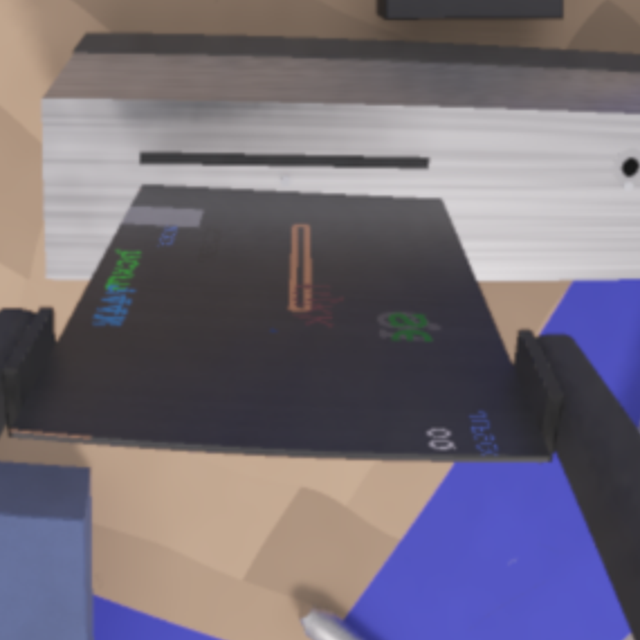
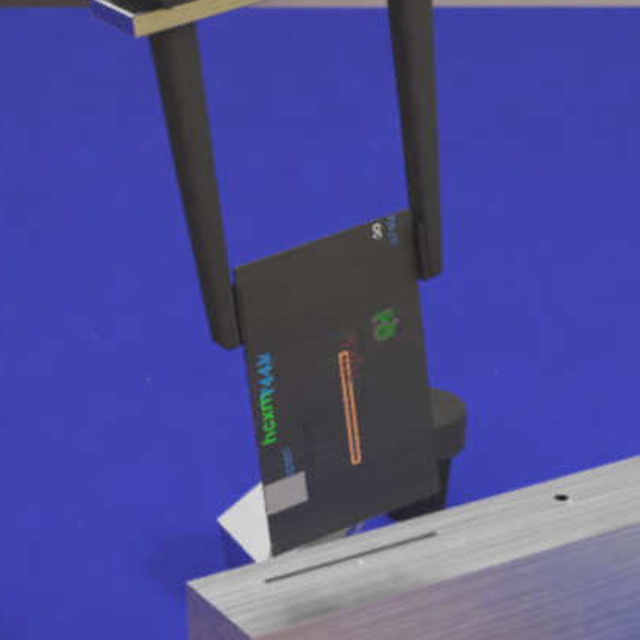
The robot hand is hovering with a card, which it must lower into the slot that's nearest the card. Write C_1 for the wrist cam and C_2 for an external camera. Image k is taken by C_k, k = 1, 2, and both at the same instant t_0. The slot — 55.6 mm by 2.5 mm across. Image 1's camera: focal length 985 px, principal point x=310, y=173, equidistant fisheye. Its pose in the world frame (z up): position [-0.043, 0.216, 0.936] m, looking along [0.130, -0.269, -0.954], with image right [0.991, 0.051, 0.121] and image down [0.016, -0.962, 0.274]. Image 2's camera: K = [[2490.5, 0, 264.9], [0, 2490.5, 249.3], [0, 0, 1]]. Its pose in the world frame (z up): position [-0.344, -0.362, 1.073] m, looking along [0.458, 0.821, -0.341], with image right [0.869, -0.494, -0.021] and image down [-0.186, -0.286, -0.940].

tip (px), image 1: x=292, y=193
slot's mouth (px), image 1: x=286, y=160
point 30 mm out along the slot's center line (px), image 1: x=304, y=209
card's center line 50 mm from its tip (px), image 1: x=286, y=306
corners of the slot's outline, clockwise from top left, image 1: x=139, y=151, x=430, y=156, x=429, y=169, x=138, y=164
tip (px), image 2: x=357, y=523
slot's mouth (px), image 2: x=352, y=557
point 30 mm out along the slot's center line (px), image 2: x=351, y=458
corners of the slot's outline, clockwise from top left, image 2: x=262, y=580, x=434, y=531, x=439, y=535, x=267, y=583
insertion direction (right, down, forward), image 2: [0.02, 0.94, 0.34]
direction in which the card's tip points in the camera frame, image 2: [0.12, 0.91, 0.40]
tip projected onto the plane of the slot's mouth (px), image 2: x=357, y=561
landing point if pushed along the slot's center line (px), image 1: x=285, y=175
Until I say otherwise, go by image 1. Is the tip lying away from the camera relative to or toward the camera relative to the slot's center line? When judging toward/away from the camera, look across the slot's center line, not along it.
away
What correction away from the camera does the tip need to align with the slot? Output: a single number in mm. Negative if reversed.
-3
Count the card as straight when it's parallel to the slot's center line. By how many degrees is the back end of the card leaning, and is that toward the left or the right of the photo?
6°, toward the left.
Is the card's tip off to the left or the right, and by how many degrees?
The right, 6°
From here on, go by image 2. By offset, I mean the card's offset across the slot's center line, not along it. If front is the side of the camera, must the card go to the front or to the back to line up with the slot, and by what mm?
To the back, 2 mm.
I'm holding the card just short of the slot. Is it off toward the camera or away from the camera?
It's off toward the camera.
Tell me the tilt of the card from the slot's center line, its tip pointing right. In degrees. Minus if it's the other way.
+6
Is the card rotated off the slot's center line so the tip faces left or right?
right
